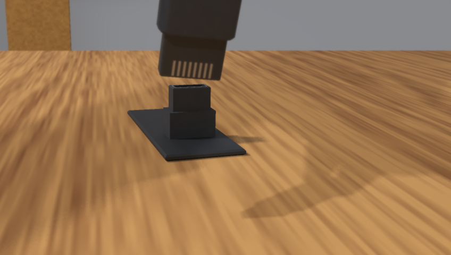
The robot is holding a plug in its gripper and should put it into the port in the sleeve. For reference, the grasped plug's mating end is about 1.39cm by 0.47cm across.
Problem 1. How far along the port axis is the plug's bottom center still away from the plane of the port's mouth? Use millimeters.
25 mm
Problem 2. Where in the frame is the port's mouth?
(189, 85)
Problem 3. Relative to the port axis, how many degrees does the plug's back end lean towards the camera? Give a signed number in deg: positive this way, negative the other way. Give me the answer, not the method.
12.3
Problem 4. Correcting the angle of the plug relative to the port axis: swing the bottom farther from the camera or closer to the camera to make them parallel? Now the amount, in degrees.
12.3° closer
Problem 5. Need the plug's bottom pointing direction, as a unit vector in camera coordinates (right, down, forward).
[-0.17, 0.88, 0.43]
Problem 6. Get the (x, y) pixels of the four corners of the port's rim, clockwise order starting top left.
(172, 85), (202, 84), (206, 86), (175, 87)
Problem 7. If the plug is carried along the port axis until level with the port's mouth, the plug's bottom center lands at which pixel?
(188, 180)
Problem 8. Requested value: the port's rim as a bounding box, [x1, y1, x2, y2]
[172, 84, 206, 87]
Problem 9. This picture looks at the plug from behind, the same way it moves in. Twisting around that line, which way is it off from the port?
Clockwise.
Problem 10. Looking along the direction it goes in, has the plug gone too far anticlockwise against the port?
No
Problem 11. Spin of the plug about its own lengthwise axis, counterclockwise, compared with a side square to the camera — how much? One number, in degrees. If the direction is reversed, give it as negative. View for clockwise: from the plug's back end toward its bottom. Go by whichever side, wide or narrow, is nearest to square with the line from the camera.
12.7
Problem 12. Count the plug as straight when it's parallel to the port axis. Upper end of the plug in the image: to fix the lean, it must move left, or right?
left
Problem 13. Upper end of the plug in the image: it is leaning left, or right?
right
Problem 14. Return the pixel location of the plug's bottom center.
(189, 75)
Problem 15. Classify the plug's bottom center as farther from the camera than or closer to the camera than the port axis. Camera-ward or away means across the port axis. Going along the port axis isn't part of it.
closer
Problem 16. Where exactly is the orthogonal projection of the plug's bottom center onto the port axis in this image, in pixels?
(190, 30)
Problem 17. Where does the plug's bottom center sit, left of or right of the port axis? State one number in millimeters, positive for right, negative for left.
0
